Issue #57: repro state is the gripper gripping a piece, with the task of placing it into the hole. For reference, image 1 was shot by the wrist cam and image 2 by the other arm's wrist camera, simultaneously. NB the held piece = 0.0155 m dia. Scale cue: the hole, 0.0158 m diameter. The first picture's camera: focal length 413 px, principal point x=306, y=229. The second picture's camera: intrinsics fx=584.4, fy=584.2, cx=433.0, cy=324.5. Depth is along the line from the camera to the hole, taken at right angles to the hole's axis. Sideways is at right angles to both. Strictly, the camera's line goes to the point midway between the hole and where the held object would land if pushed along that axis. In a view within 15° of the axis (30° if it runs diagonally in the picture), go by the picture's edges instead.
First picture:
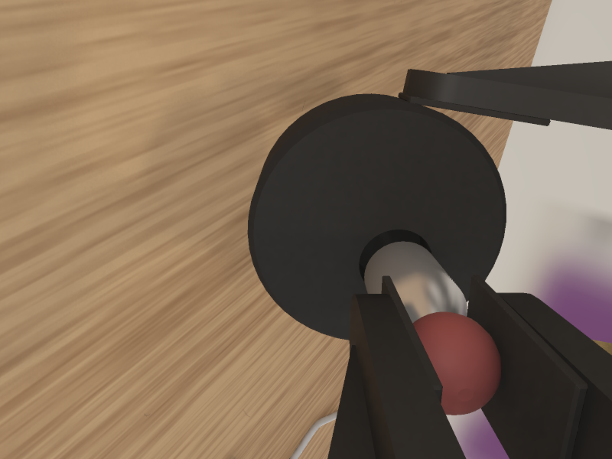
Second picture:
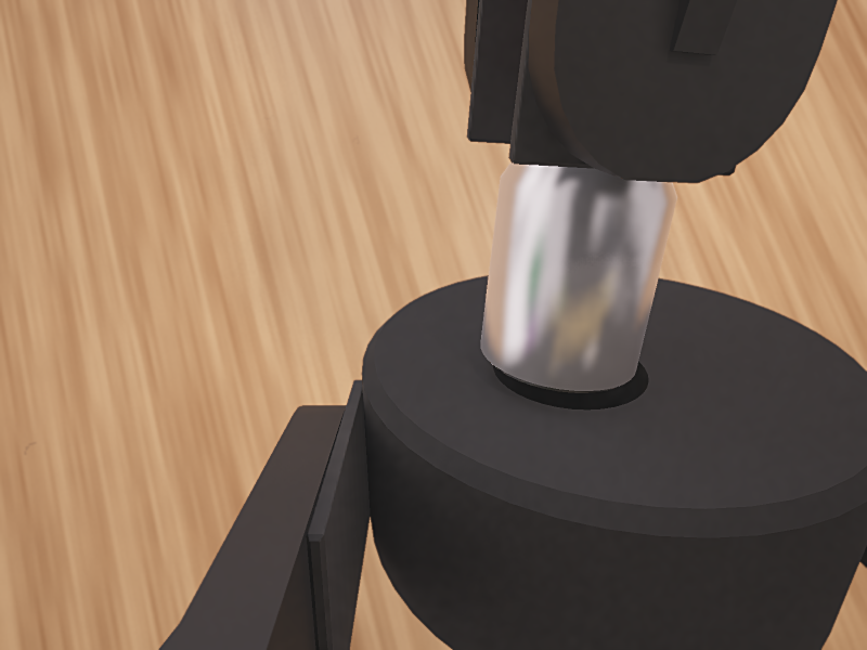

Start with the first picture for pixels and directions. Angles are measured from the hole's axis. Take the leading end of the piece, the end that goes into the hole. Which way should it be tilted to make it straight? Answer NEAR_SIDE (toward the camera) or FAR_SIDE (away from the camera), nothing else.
NEAR_SIDE

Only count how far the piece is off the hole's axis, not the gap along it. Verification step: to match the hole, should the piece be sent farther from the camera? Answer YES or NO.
NO
